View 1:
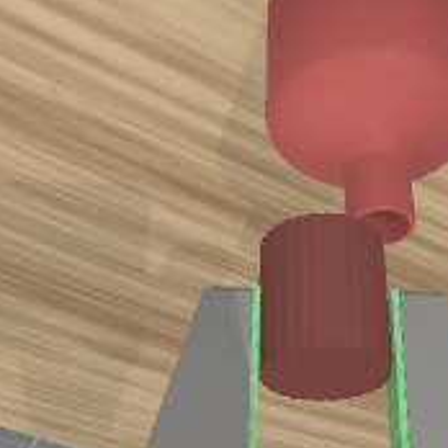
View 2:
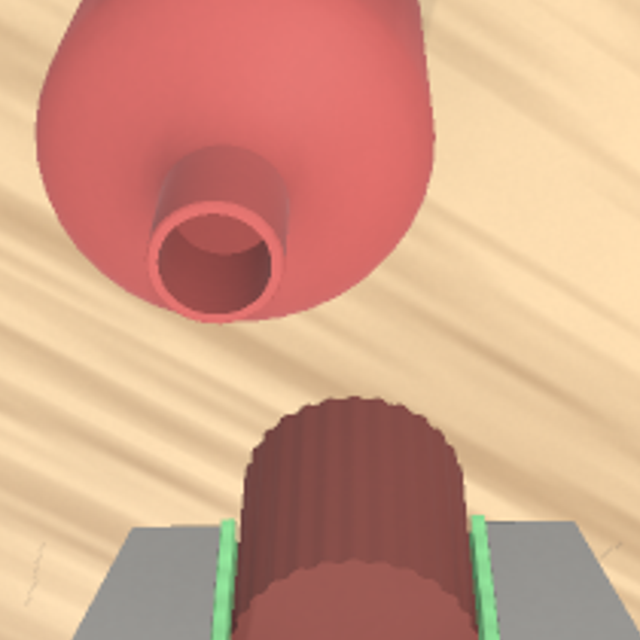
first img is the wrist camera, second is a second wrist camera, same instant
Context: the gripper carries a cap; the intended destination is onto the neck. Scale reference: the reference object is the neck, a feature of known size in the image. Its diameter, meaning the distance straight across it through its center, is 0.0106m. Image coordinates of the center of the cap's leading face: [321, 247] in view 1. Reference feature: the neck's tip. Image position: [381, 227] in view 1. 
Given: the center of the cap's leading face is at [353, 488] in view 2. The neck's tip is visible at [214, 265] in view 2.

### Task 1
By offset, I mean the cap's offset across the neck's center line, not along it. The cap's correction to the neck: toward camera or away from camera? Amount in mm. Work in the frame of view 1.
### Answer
Away from camera, 14 mm.
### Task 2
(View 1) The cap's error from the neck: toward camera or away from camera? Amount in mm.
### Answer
Toward camera, 14 mm.
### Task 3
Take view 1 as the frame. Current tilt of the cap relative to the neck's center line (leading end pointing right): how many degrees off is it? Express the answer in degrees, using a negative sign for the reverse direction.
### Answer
-0.2
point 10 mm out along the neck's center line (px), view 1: [385, 284]
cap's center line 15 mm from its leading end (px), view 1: [324, 350]
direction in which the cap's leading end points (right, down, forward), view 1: [0.03, -0.71, 0.71]
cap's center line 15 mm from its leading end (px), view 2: [354, 623]
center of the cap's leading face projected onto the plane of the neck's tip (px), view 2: [353, 398]
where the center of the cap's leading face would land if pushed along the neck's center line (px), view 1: [319, 175]
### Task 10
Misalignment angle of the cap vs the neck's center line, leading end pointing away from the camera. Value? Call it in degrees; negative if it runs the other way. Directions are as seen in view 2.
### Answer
0.5
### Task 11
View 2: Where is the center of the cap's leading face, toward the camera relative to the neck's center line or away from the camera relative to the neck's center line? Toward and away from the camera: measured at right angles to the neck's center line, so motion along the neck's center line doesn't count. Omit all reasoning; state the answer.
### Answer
away
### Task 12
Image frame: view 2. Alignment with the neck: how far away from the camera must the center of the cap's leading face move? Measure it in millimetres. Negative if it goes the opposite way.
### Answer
-11
